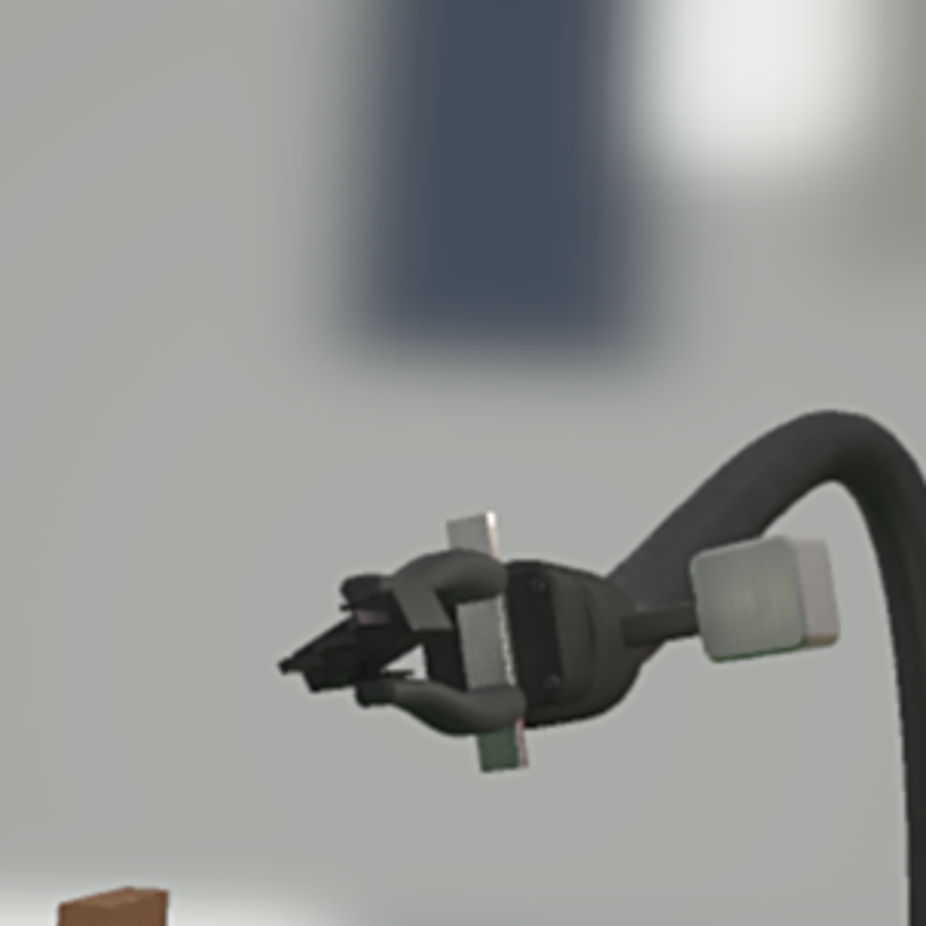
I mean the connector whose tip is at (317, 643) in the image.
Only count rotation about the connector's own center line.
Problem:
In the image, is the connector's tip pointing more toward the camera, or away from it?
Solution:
toward

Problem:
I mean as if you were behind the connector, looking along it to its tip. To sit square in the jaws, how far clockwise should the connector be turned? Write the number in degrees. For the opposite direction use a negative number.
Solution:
-20
